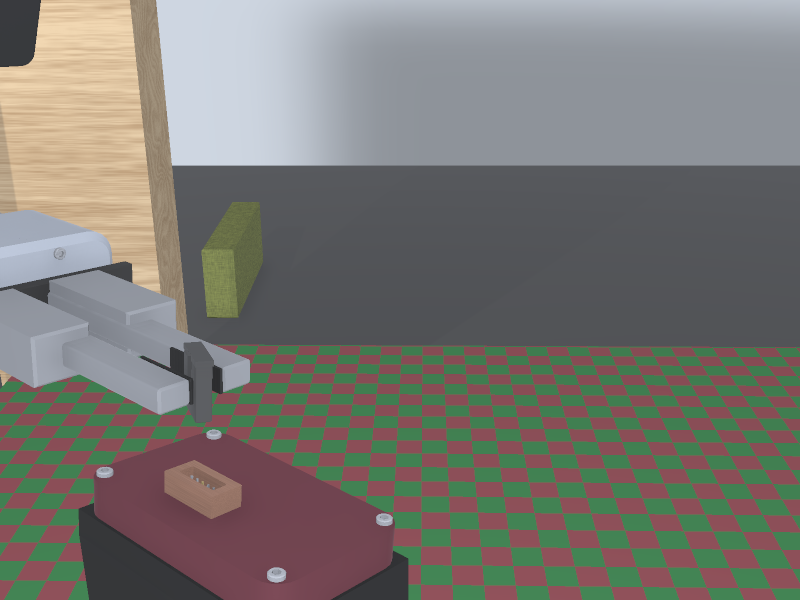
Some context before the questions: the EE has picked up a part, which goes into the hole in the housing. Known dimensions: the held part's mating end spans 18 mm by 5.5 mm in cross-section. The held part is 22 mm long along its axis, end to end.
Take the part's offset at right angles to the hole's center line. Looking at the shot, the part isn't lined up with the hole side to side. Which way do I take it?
Right
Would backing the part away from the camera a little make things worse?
No
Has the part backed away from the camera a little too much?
No
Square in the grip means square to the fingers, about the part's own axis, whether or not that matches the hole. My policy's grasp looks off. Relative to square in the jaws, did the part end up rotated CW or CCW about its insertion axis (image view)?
CW
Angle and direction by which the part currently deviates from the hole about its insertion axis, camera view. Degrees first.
27° clockwise
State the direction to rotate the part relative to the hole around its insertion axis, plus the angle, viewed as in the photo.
counterclockwise, 27°
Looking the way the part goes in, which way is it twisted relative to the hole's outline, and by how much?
Clockwise, 27°
